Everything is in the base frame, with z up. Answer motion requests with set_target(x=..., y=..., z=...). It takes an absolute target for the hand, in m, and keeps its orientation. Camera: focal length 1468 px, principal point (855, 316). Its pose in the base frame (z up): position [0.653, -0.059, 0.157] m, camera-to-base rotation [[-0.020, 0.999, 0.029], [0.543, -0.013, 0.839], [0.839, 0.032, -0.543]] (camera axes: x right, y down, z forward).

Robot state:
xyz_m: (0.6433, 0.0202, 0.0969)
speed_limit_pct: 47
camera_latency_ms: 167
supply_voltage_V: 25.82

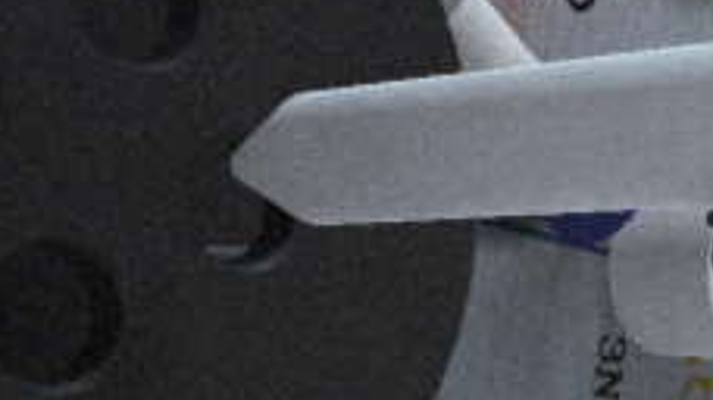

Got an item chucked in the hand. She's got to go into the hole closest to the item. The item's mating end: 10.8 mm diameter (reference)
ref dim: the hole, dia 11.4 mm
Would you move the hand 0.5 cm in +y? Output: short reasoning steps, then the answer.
Now at (0.6433, 0.0202, 0.0969)
Move by (0.0000, 0.0050, 0.0000)
x: 0.6433 + 0.0000 = 0.6433
y: 0.0202 + 0.0050 = 0.0252
z: 0.0969 + 0.0000 = 0.0969
=> set_target(x=0.6433, y=0.0252, z=0.0969)
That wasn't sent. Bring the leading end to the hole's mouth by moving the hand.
set_target(x=0.6461, y=0.0247, z=0.0908)
